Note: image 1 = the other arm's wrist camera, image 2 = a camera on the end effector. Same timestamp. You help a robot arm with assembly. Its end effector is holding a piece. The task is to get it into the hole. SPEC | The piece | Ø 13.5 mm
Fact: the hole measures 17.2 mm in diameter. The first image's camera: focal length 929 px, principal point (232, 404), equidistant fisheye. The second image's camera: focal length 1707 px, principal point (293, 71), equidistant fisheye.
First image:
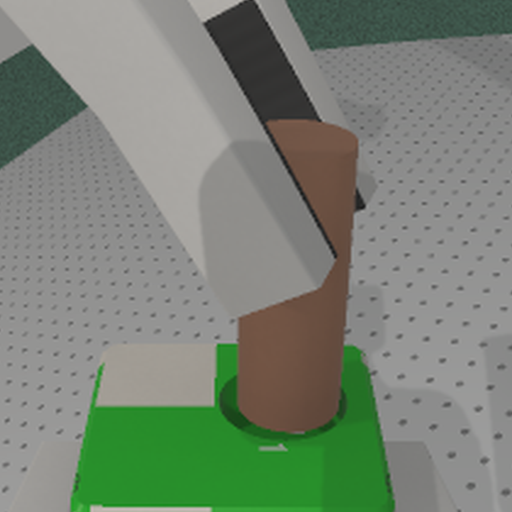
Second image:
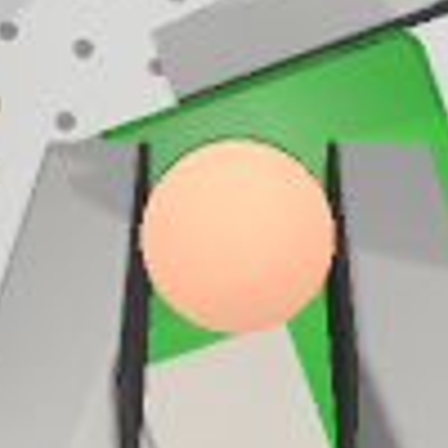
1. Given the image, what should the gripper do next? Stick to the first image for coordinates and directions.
It's lined up and straight, so push it straight in.
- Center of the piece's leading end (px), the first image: (288, 400)
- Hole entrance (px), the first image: (283, 400)
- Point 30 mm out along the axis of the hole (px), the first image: (290, 190)
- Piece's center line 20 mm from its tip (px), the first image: (294, 266)
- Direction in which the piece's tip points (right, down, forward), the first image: [0.00, 0.80, 0.59]
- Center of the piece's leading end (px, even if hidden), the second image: (238, 221)
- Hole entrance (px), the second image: (237, 229)
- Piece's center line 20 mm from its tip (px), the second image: (238, 229)
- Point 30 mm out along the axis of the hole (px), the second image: (237, 244)
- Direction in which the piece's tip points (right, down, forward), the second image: [-0.03, 0.06, 1.00]
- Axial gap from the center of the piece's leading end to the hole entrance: 0.2 mm
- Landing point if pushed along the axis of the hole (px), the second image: (238, 221)
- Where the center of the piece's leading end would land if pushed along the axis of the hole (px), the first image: (288, 401)
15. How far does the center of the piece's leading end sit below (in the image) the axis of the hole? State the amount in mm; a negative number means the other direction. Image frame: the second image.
-0.7
